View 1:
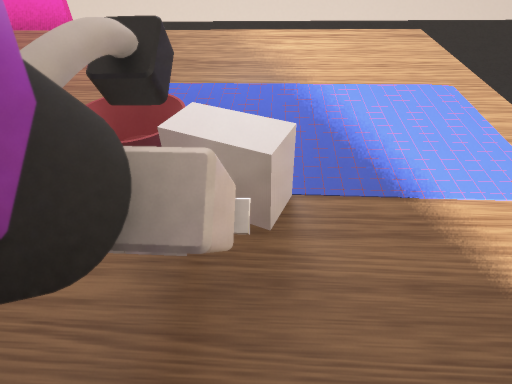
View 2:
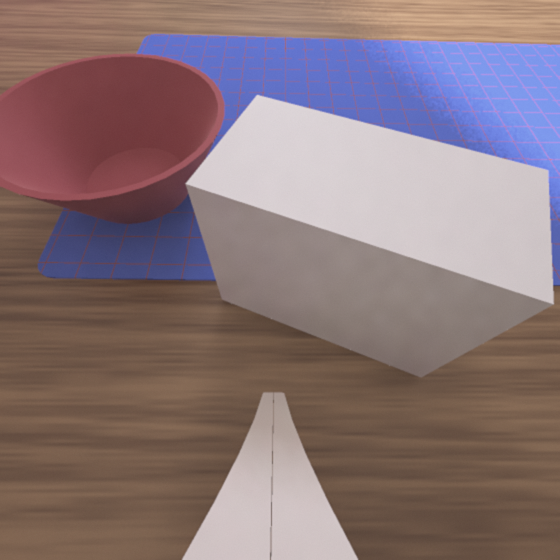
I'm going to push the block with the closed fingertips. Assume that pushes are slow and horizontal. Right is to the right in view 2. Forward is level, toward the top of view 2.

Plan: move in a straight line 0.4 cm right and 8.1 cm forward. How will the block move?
It slides, and turns clockwise by about 40° (seen from above).

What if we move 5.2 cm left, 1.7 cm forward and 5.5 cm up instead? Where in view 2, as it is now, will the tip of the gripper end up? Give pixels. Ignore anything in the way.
[73, 293]

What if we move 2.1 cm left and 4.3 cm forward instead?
[228, 298]

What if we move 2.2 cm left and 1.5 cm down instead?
[222, 405]
